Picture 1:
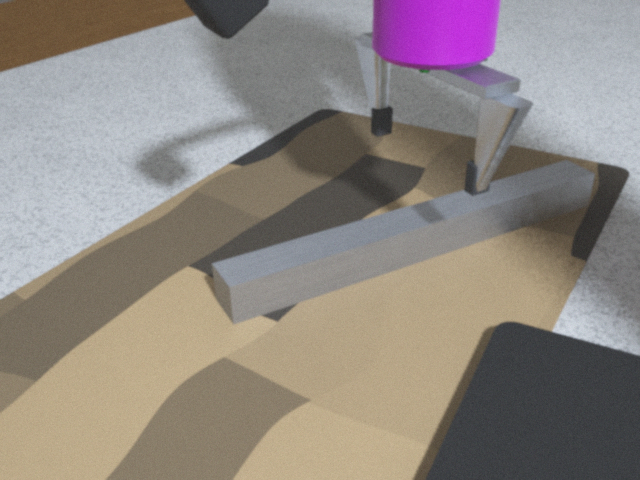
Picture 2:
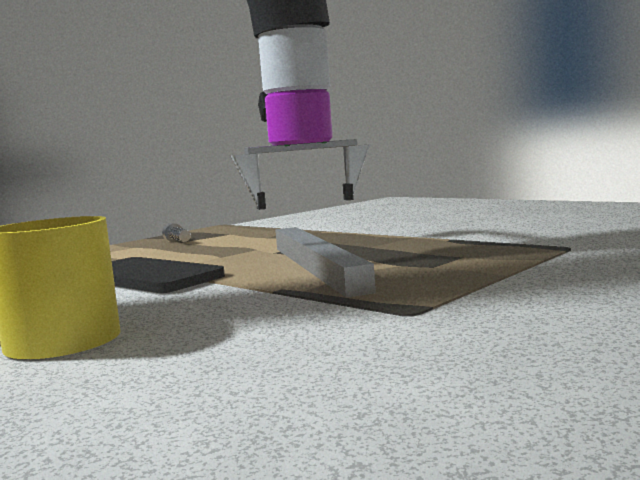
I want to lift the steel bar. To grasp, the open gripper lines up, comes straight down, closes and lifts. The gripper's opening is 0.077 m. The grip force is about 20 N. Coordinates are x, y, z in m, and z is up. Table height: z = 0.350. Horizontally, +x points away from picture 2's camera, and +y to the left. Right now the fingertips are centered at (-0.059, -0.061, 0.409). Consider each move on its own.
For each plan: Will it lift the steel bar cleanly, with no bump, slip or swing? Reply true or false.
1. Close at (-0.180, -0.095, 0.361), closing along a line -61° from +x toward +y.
false
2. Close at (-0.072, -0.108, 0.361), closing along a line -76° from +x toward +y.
false
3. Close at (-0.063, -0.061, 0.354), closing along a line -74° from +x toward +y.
true
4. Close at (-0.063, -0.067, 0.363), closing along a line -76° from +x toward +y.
true
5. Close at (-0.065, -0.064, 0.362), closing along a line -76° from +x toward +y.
true
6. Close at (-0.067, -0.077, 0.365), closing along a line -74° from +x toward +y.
true
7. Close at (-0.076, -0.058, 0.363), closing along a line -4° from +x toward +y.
false
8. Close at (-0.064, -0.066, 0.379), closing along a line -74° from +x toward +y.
false
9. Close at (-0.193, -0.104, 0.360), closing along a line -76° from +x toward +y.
false
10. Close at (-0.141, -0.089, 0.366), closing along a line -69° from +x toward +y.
false
